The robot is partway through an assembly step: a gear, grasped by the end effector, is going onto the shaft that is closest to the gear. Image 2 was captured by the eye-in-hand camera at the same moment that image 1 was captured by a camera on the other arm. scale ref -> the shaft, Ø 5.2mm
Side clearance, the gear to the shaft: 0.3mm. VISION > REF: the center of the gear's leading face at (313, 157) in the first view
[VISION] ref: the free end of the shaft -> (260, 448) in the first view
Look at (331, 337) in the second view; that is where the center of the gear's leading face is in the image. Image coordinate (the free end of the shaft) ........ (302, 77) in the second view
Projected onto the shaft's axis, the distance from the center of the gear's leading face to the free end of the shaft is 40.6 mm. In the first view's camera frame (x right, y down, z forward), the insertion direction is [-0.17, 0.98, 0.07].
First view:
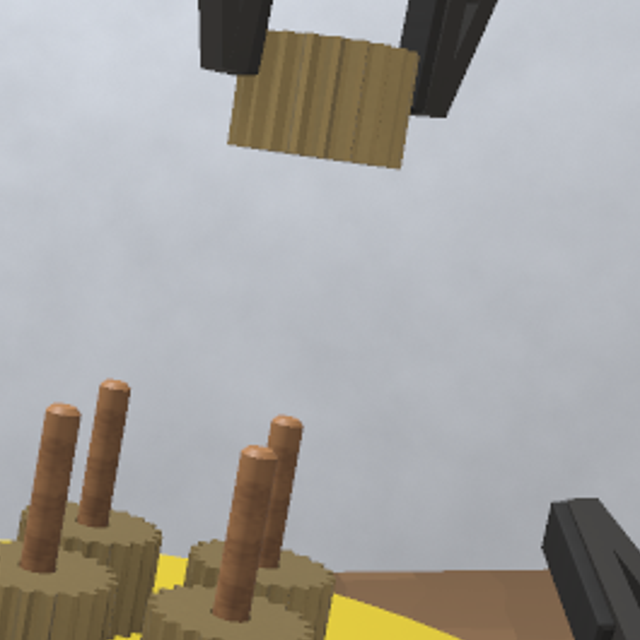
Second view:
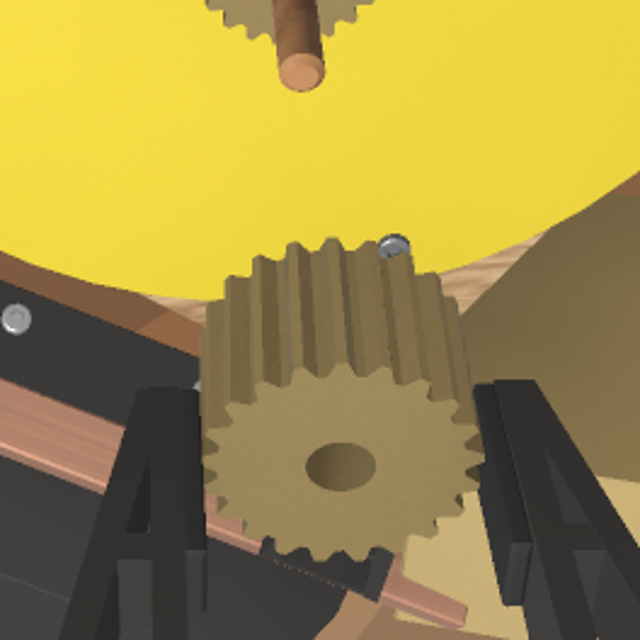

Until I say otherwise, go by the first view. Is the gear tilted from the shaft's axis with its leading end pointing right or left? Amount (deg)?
right, 1°
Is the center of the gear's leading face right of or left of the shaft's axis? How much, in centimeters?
right, 0.01 cm
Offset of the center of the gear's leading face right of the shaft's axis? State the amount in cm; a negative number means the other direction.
0.01
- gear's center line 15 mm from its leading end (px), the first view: (330, 46)
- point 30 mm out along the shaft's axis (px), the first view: (298, 234)
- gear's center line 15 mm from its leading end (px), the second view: (340, 464)
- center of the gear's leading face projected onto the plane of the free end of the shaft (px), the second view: (302, 78)
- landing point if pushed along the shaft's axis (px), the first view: (261, 448)
